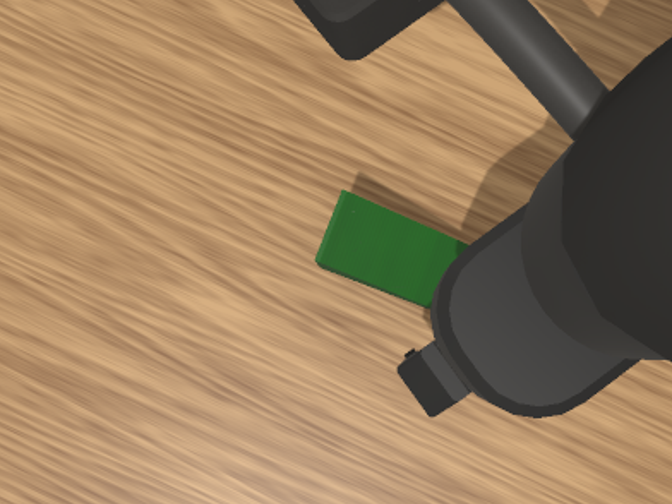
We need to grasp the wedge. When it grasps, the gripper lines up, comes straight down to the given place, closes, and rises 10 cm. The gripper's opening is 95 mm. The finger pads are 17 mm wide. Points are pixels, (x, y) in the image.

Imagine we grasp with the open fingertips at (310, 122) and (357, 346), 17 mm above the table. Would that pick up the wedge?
No
